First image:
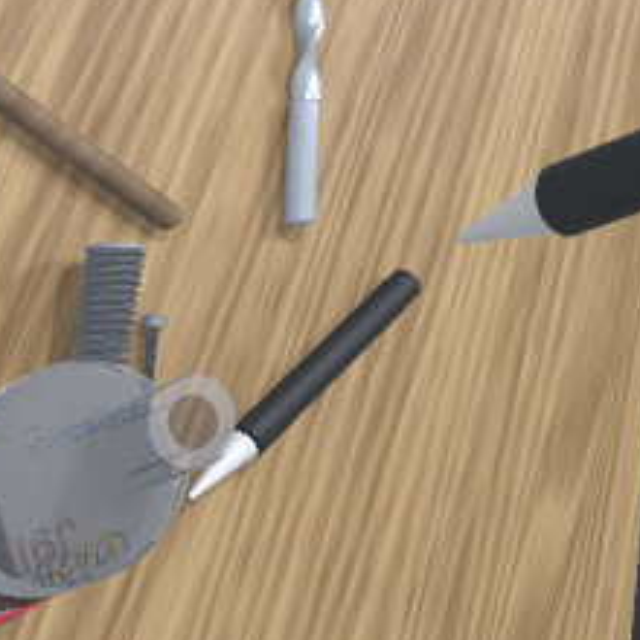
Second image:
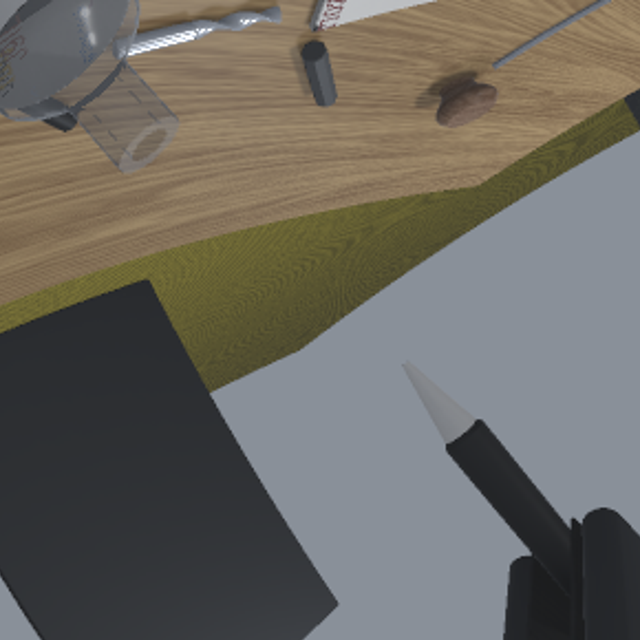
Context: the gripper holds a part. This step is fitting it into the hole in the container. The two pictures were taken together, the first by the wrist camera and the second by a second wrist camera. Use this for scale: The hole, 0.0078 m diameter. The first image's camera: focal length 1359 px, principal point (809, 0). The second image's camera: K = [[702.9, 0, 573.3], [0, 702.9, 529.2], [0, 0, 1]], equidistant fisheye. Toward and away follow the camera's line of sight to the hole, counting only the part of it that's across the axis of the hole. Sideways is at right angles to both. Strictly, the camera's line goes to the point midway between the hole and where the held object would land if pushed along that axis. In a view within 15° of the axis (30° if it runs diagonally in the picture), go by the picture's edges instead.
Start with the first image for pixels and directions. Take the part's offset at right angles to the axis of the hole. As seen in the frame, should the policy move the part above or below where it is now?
Below

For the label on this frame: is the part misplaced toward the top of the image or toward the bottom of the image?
Top

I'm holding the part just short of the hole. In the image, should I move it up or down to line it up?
down

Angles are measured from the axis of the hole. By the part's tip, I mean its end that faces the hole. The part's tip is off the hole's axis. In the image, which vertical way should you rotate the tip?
Down

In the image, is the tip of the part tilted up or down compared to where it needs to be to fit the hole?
up

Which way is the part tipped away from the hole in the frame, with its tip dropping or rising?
rising
